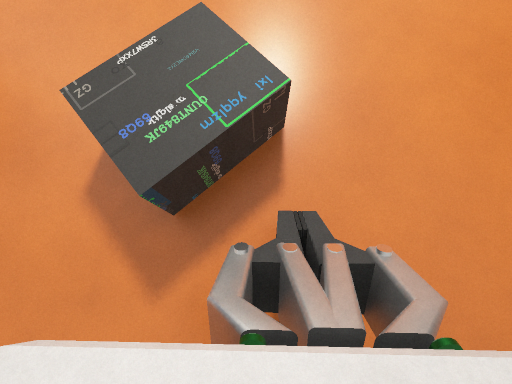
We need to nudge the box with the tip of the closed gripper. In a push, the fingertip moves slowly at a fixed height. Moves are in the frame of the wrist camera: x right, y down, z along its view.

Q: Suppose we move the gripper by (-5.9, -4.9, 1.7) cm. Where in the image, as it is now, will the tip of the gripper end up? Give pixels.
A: (178, 131)

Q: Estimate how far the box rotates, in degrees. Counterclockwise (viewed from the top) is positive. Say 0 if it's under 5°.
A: -22
